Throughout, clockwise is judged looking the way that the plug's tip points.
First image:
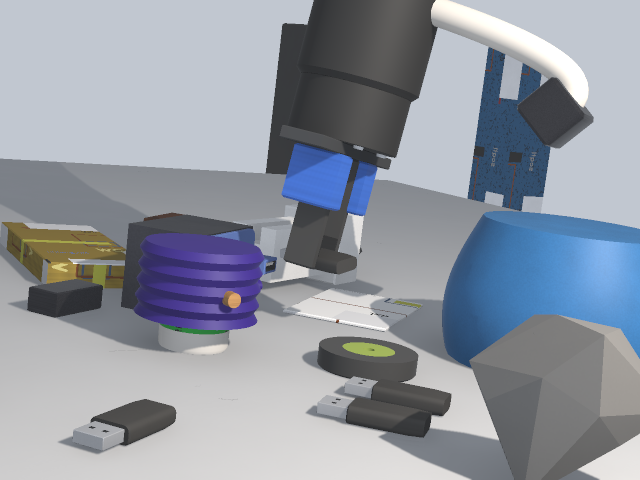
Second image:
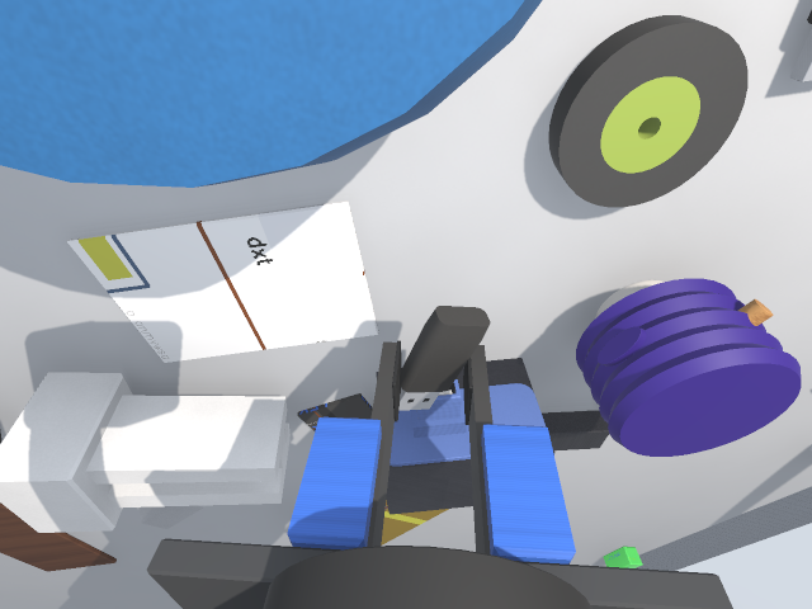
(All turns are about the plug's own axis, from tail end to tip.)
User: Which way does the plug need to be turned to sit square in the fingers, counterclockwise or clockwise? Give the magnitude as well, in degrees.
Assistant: Clockwise, 19°
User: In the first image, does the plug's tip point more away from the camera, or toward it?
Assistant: Away
